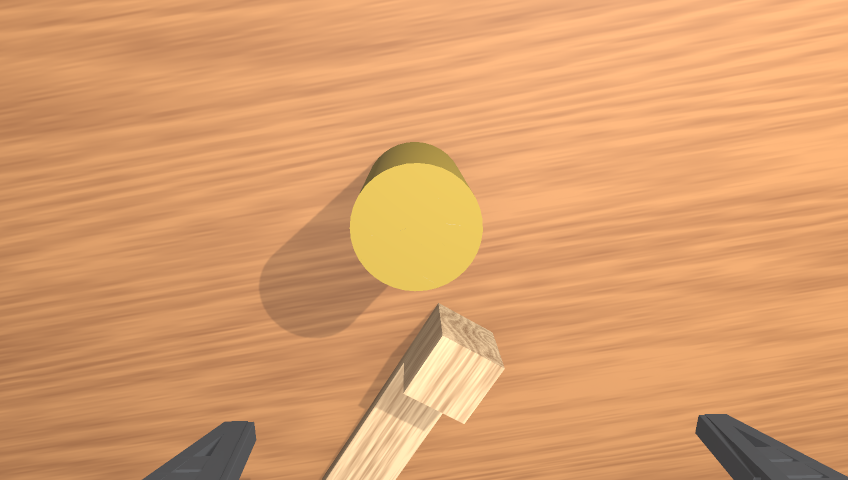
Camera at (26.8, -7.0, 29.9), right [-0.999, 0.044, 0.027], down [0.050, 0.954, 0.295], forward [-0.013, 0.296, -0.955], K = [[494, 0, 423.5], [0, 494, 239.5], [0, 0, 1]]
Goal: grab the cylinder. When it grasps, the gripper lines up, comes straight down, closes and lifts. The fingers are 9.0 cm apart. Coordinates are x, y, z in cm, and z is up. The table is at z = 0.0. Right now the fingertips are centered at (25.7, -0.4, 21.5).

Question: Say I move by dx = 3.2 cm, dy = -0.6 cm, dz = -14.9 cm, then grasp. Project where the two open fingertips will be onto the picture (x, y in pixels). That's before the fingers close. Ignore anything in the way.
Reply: (280, 220) and (465, 219)

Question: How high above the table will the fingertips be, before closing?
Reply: 6.6 cm

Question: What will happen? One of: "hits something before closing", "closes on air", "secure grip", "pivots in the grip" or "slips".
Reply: hits something before closing

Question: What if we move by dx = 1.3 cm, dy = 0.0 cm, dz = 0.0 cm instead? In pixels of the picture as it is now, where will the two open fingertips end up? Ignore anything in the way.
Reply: (192, 433) and (634, 426)

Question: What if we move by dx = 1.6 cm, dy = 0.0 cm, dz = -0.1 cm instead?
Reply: (176, 431) and (615, 424)
